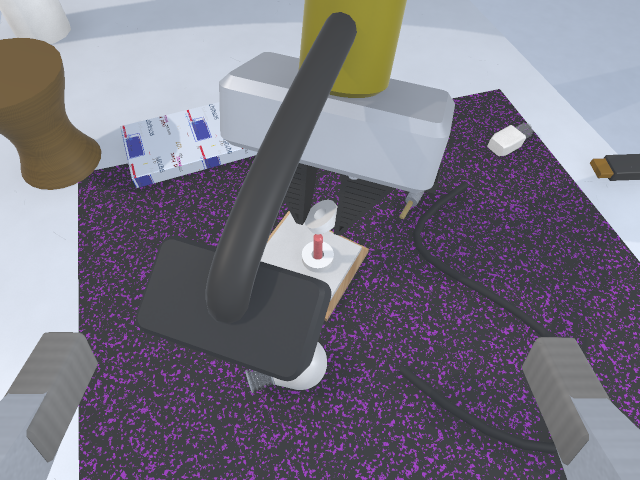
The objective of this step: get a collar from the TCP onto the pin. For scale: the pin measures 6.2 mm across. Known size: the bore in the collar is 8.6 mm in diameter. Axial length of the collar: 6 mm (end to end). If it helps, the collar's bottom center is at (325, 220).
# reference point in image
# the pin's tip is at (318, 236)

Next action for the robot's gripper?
Tilt the collar's top 33 degrees right and 10 degrees toward the camera, pivoting on its bottom. Move the collar 4.1 mm left. Then push it straight on.
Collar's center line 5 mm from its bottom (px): (320, 215)
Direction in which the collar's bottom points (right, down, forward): [0.52, 0.59, 0.62]
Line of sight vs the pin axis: 34 degrees
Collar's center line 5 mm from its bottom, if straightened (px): (325, 215)
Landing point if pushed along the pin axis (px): (324, 235)
